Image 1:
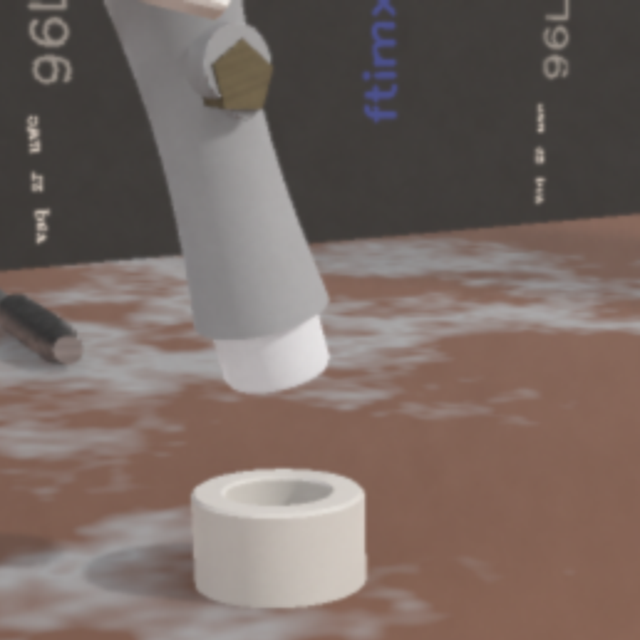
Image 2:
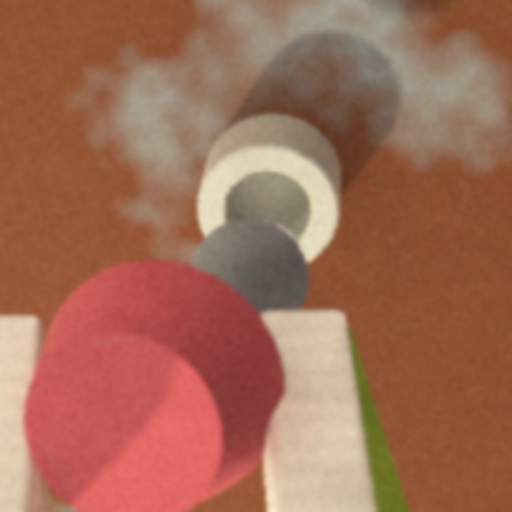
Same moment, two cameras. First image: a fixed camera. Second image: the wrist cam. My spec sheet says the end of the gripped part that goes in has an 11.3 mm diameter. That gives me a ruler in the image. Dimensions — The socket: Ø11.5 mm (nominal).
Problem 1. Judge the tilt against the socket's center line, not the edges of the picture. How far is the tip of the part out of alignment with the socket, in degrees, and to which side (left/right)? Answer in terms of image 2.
10 degrees, right
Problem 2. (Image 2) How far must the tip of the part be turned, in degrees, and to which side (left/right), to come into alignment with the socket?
10 degrees, left
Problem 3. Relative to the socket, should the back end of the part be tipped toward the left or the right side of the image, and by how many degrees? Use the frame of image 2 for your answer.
Toward the right side, 10 degrees
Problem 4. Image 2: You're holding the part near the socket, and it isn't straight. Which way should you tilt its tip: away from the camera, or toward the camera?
toward
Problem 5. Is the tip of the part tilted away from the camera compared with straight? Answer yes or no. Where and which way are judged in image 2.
yes
